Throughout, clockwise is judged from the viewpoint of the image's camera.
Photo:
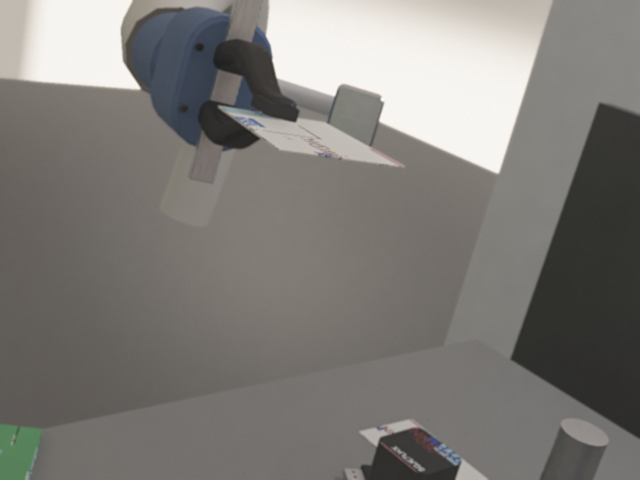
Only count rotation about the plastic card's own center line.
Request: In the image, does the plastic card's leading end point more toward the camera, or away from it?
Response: toward
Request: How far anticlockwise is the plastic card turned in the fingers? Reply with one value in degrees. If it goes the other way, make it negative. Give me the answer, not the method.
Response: +5
